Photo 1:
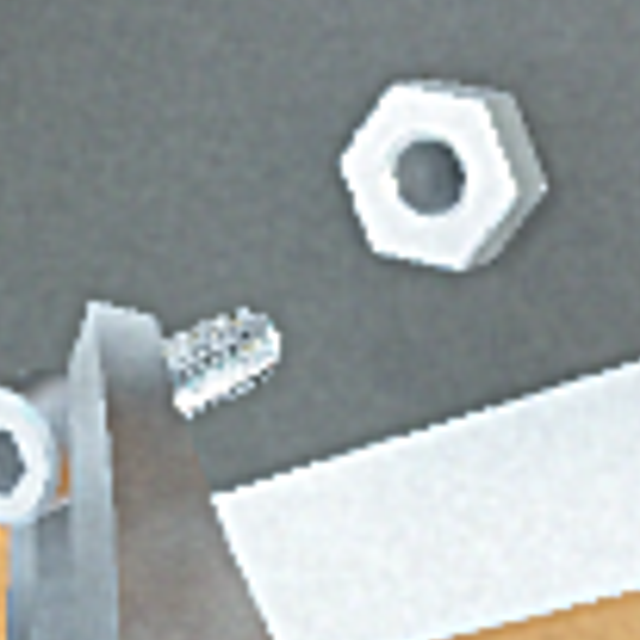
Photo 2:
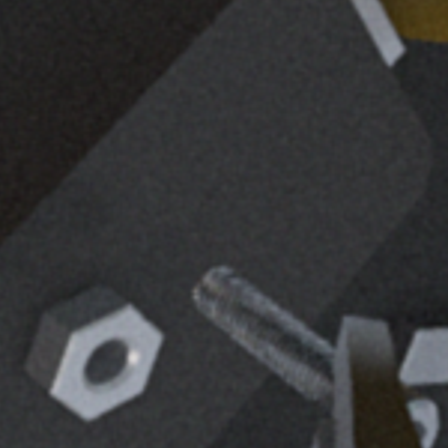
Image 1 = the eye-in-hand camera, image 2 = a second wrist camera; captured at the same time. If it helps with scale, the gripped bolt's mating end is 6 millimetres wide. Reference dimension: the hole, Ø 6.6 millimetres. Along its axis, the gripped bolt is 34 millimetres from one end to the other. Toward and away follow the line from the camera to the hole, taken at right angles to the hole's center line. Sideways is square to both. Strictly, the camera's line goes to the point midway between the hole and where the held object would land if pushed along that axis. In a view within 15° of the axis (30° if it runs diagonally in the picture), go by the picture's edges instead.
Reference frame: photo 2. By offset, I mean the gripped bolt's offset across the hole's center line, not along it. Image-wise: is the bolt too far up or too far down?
Too far up
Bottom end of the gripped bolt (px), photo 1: [248, 345]
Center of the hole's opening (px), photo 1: [424, 179]
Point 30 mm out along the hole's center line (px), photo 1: [223, 236]
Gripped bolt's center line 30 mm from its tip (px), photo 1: [31, 443]
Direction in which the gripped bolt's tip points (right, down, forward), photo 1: [0.44, -0.18, 0.88]
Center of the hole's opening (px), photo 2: [110, 365]
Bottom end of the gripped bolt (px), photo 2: [214, 288]
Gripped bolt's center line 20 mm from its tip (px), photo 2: [321, 373]
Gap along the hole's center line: 11.2 mm
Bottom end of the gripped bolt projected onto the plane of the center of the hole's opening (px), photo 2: [156, 247]
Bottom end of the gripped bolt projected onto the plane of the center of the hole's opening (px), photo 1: [318, 319]
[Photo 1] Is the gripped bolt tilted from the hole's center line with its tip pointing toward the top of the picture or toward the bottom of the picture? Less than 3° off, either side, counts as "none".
none
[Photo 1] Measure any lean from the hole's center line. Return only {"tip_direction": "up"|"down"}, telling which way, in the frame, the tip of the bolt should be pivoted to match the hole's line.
{"tip_direction": "down"}
